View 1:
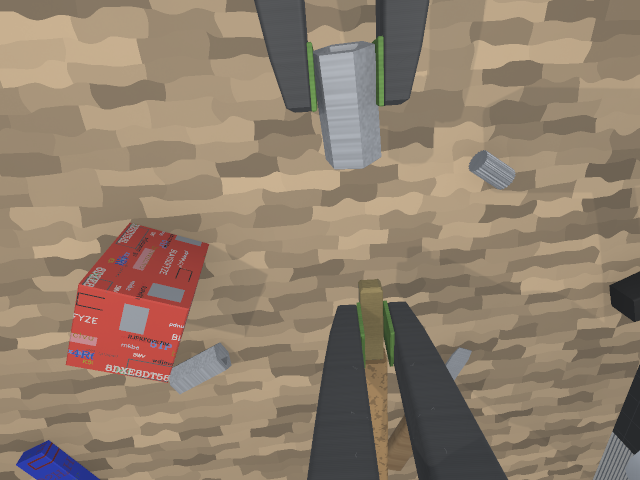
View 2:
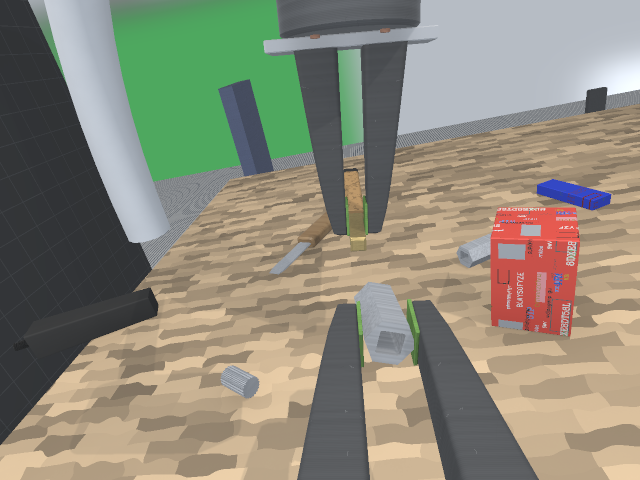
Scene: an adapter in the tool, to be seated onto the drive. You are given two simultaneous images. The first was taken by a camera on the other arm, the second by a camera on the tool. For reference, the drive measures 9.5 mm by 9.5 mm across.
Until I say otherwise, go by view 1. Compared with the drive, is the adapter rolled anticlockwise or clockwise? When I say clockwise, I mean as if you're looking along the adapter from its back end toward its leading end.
clockwise

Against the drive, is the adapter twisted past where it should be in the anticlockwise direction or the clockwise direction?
clockwise

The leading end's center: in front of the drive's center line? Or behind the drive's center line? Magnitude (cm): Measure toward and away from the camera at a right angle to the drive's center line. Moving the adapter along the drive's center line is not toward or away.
0.07 cm behind

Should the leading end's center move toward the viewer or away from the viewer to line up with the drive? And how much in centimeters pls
0.07 cm toward

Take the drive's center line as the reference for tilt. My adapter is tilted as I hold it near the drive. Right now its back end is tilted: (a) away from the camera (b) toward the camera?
b

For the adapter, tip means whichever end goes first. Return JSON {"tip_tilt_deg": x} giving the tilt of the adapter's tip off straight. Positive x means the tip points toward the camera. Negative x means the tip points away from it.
{"tip_tilt_deg": -10}

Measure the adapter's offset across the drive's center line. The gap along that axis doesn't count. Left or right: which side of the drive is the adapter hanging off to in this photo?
left

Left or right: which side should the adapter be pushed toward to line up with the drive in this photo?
right

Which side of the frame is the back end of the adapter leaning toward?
Left

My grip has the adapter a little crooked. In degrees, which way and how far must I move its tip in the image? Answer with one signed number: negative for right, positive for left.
3°
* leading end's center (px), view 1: (353, 158)
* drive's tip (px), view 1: (370, 283)
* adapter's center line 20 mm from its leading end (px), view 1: (347, 103)
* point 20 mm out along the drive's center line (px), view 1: (369, 239)
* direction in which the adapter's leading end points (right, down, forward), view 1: [0.15, 0.82, 0.56]
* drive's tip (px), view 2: (358, 245)
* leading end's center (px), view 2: (374, 300)
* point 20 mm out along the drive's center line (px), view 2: (360, 263)
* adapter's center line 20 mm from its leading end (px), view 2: (382, 321)
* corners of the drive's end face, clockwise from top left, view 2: (351, 239), (364, 239), (365, 250), (352, 251)
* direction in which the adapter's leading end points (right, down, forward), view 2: [-0.02, -0.30, 0.95]
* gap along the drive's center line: 5.24 cm
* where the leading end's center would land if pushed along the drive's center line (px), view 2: (366, 246)
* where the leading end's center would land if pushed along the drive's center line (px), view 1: (358, 282)

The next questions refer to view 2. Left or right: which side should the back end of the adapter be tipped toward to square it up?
Left

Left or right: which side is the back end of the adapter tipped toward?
Right
